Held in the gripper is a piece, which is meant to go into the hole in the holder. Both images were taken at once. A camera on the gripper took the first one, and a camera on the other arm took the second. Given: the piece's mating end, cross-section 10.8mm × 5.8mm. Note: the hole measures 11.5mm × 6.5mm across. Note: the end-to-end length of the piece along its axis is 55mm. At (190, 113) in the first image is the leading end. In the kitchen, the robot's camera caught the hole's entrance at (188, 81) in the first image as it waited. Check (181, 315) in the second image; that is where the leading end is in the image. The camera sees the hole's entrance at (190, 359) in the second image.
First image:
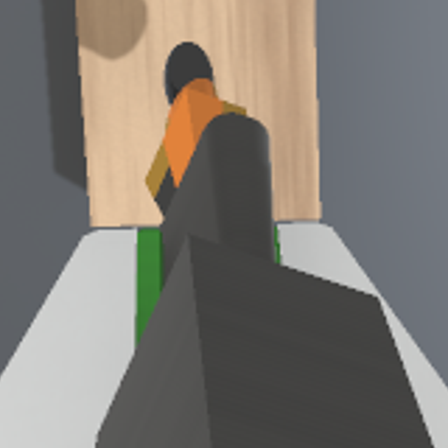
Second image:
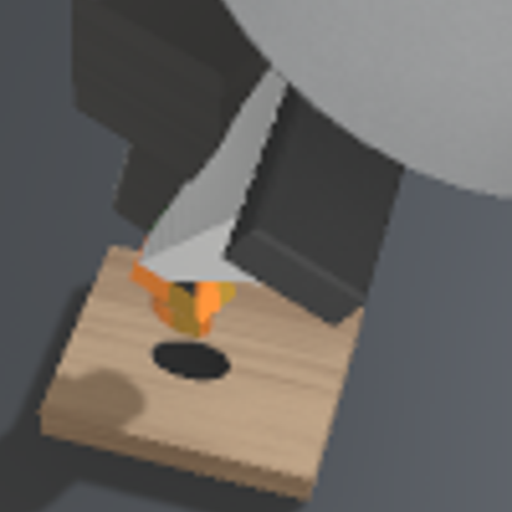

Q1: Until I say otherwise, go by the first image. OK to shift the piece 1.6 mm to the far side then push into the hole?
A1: No. Swing the piece's back end 4 degrees left, pivoting on its leading end. Twist it 25 degrees counterclockwise, as seen from its back end. Then make that move, and push it straight in.

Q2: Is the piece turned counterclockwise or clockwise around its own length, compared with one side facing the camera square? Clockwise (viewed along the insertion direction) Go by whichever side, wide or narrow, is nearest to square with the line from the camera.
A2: clockwise

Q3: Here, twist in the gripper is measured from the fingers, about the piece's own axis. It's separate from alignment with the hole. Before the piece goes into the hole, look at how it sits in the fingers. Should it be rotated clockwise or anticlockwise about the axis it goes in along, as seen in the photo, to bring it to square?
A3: It should be rotated anticlockwise.

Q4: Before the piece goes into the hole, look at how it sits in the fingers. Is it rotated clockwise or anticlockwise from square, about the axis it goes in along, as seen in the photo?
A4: It's rotated clockwise from square.

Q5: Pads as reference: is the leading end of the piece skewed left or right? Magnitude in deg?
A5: left, 4 degrees
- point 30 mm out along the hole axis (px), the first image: (193, 251)
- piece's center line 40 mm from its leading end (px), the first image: (235, 425)
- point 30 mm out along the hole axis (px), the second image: (192, 221)
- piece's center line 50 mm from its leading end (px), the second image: (193, 27)
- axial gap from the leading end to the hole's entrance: 9.4 mm
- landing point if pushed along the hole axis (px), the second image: (180, 356)
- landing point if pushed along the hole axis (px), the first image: (189, 71)

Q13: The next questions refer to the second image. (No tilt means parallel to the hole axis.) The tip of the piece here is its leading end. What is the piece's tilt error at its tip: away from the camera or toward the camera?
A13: The tip is off by 4° toward the camera.
